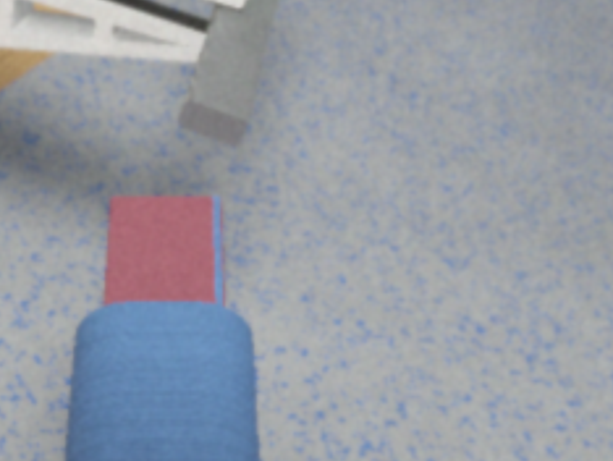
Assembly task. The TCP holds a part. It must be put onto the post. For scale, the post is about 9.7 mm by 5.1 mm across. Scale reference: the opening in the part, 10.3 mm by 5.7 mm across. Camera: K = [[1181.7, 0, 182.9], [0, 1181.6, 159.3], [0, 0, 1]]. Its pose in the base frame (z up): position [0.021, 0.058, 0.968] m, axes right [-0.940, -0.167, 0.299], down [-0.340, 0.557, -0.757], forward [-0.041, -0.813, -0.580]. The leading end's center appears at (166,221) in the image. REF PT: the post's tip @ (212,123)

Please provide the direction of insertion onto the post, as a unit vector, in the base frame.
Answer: [0.00, -1.00, 0.04]
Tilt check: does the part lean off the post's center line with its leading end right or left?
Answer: Left
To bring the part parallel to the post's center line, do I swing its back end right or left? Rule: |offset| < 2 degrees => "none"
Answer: Left
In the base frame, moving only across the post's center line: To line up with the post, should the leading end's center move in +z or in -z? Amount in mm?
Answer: +z, 1 mm
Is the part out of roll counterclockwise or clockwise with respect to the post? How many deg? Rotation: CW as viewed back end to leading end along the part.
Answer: Counterclockwise, 18 degrees
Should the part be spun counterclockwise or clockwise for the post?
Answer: Clockwise
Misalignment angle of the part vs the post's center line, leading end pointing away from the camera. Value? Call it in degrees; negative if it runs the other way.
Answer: -3
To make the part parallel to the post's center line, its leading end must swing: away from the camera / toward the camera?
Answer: Away
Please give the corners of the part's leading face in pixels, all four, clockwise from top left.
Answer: (109,194), (221,194), (220,247), (112,247)
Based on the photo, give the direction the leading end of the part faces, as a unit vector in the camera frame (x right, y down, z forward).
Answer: [0.00, -0.67, 0.75]
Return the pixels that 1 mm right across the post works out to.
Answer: 6.9
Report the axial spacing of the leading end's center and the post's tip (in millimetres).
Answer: 23 mm
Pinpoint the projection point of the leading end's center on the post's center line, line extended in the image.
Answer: (184,223)
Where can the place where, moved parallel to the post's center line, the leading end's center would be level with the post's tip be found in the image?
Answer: (196,121)
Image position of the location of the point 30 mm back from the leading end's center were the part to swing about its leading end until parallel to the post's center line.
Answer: (114,392)
